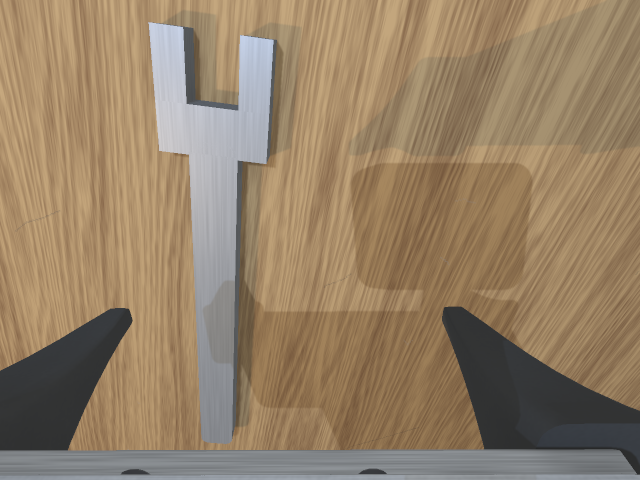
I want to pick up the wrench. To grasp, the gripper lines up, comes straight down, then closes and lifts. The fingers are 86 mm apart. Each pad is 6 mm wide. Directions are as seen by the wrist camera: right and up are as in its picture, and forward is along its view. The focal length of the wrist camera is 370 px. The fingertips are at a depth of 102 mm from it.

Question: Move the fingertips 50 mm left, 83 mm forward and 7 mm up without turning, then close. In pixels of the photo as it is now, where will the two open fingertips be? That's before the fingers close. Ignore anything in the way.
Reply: (116, 267) and (287, 266)

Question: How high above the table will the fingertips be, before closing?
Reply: 5 mm

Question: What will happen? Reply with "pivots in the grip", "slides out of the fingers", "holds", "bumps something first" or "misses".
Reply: holds

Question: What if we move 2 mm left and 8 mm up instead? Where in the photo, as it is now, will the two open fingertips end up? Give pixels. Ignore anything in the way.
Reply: (124, 284) and (436, 283)

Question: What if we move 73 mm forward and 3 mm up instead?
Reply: (209, 276) and (390, 275)

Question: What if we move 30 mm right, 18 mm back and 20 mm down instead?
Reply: (224, 418) and (602, 417)

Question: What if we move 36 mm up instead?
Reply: (131, 185) and (442, 183)
